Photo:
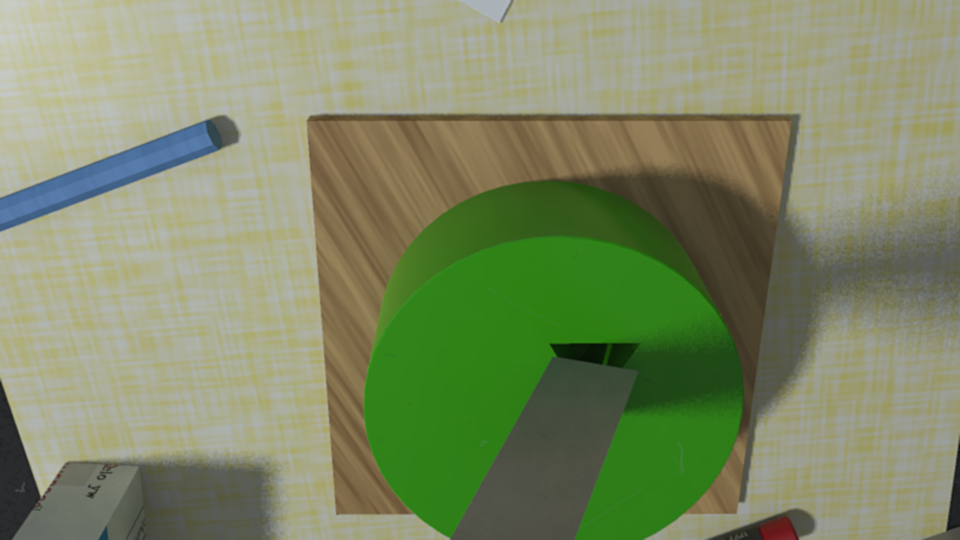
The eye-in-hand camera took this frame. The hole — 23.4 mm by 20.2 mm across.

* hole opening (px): (593, 366)
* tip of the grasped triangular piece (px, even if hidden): (594, 383)
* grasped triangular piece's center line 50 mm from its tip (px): (540, 503)
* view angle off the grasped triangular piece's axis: 33°
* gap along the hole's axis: 4.6 mm
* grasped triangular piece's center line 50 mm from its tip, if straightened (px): (624, 509)
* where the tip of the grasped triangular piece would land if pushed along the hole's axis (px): (592, 374)
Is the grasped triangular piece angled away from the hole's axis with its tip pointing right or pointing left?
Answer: right
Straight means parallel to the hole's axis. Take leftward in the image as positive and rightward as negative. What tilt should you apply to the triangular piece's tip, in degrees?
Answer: 19°
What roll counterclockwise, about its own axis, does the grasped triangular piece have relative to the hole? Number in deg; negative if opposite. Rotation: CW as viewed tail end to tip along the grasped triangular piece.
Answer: 0
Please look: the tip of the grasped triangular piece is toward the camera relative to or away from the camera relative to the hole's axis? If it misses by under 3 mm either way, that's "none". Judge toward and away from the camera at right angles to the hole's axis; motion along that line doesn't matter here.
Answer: none
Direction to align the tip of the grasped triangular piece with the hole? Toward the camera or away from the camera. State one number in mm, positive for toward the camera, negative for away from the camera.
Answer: 2.1
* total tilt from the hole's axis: 20°
